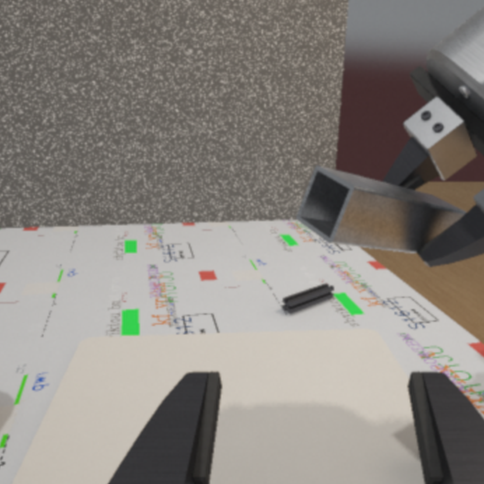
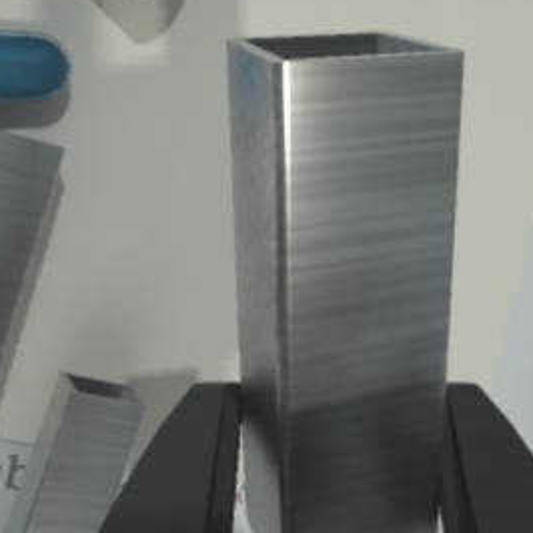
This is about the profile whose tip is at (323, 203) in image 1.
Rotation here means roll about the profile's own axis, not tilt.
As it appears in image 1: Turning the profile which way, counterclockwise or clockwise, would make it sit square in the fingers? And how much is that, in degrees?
Clockwise, 19°
